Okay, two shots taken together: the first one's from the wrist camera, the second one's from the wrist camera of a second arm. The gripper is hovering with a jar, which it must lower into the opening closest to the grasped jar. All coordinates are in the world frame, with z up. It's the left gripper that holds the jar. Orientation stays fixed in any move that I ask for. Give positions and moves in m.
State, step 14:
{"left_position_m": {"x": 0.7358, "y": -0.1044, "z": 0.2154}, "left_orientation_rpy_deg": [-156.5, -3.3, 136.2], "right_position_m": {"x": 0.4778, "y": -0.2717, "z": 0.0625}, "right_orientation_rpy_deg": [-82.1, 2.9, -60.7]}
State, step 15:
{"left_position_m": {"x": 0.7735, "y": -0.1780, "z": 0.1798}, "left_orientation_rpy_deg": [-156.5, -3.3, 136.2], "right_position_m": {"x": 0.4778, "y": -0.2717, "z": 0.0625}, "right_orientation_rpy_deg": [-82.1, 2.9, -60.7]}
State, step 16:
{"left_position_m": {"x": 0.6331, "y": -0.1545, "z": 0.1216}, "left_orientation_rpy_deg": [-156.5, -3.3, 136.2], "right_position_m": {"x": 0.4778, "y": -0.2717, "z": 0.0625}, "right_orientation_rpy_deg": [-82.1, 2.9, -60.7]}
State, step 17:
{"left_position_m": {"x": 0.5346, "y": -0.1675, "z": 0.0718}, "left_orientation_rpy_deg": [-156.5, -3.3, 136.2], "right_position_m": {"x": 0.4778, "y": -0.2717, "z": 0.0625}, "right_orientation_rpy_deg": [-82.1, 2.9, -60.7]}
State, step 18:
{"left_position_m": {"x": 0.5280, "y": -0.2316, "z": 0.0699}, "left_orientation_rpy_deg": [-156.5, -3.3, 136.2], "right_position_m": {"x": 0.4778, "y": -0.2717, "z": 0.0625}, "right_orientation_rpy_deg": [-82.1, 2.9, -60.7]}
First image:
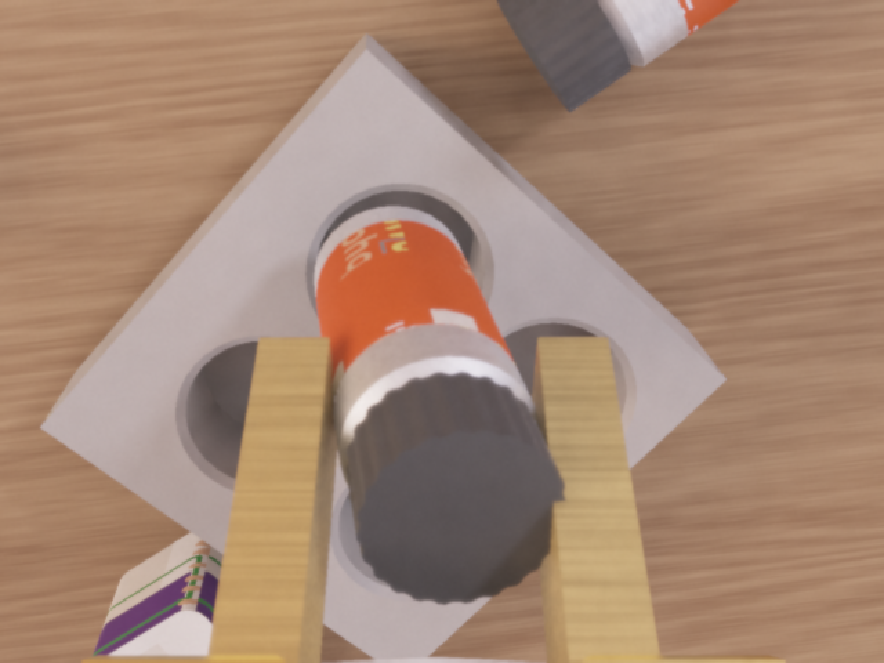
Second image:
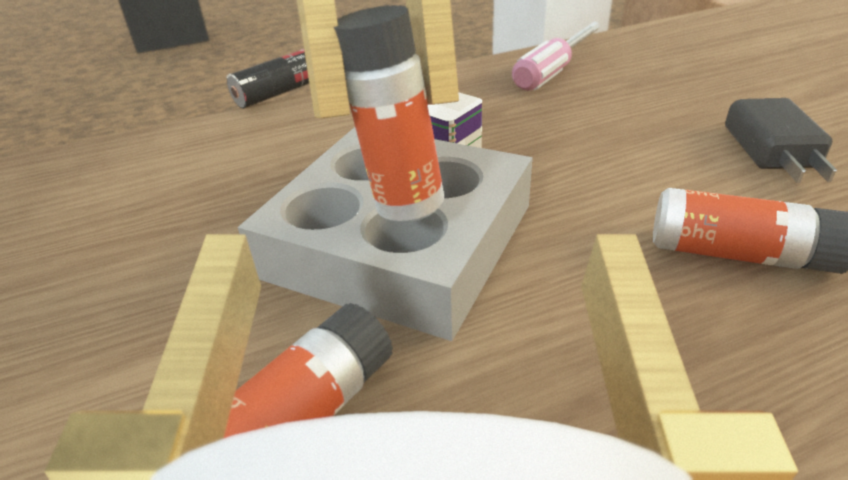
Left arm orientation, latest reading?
[-156.5, -3.3, 136.2]
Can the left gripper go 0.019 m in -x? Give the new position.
{"x": 0.5090, "y": -0.2316, "z": 0.0699}
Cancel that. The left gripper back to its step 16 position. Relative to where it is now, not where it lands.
{"x": 0.1051, "y": 0.0771, "z": 0.0517}
